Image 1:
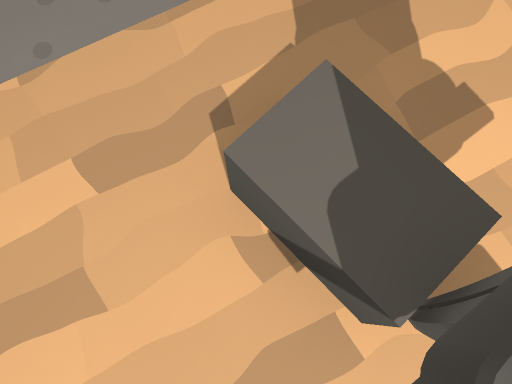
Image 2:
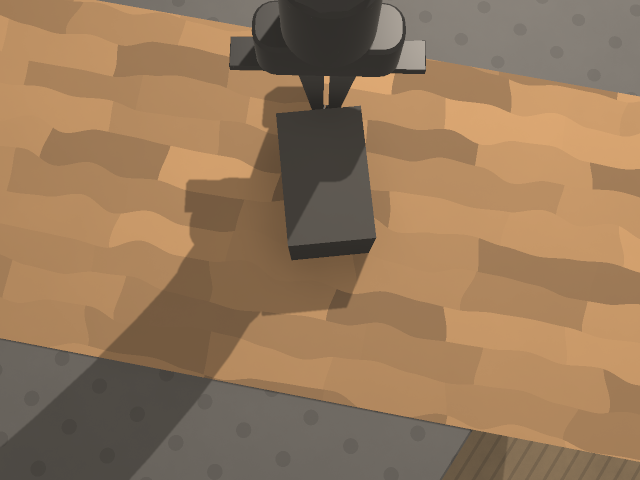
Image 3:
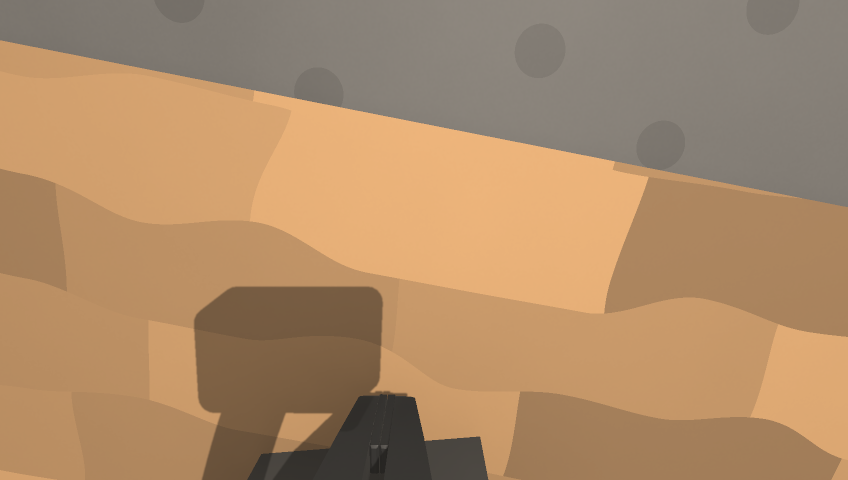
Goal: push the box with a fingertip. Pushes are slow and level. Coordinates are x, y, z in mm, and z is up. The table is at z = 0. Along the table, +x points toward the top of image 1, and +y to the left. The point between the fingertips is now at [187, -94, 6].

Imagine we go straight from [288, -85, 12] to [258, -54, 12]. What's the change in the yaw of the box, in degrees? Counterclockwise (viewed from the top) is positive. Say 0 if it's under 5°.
16
